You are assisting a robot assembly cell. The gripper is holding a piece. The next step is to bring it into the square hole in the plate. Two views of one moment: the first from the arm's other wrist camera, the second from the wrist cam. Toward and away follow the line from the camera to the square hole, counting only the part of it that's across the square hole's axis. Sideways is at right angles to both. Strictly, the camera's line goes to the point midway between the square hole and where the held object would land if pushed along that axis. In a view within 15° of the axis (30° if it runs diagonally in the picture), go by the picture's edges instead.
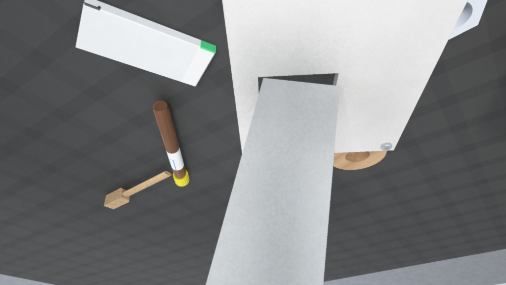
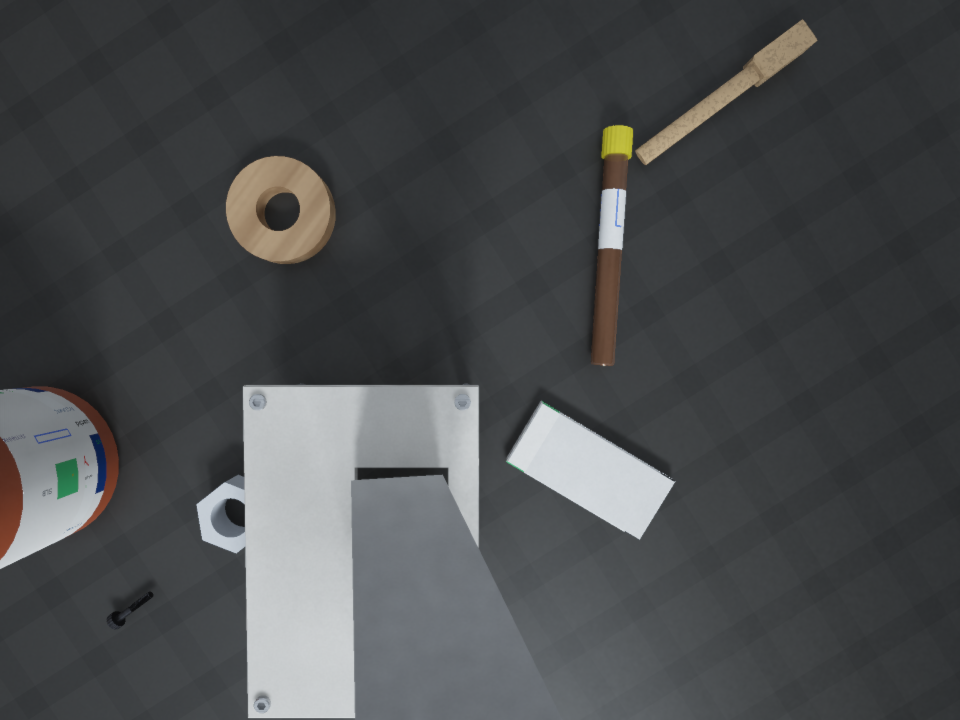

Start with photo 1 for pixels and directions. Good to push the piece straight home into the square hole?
No. Swing the piece's tail end 12° to the right and 7° further from the camera, pivoting on its tip. Then guide it straight in.
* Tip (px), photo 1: [298, 108]
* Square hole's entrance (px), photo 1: [296, 101]
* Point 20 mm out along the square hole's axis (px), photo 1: [300, 138]
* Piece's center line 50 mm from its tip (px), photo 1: [280, 210]
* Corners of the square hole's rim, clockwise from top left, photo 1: [257, 77], [338, 73], [328, 122], [260, 125]
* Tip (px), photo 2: [397, 520]
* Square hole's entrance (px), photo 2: [401, 514]
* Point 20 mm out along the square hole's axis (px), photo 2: [393, 533]
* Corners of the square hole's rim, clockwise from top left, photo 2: [354, 467], [448, 467], [448, 560], [355, 560]
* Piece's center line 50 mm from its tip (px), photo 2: [414, 598]
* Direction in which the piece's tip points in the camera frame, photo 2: [-0.22, -0.13, 0.97]
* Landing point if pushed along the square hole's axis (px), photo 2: [399, 516]
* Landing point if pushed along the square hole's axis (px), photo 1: [297, 100]
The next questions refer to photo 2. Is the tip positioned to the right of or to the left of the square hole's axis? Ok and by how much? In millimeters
0 mm
